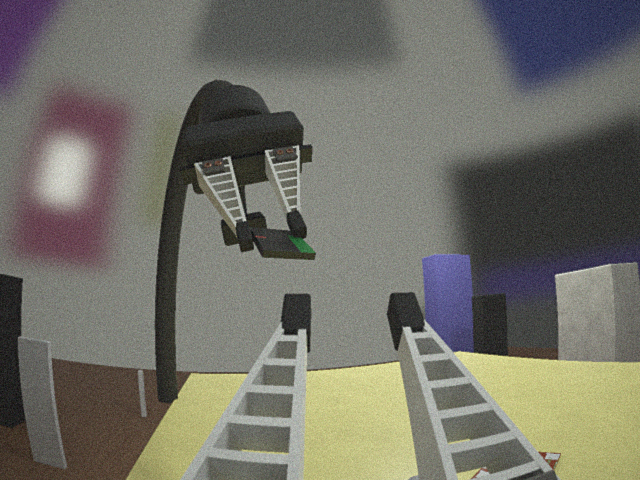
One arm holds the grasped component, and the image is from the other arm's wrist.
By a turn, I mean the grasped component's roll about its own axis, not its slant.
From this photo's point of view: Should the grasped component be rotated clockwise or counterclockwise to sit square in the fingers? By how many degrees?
Counterclockwise, 18.0°
